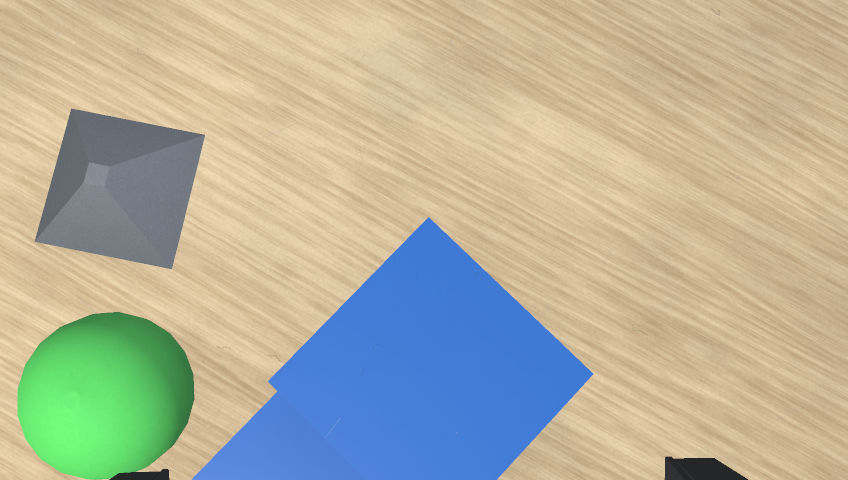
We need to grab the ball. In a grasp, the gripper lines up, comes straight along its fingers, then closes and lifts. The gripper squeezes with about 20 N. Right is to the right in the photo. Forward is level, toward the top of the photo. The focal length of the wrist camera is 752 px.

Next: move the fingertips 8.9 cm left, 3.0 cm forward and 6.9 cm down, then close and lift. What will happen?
A finger catches its edge, and pushes it aside.
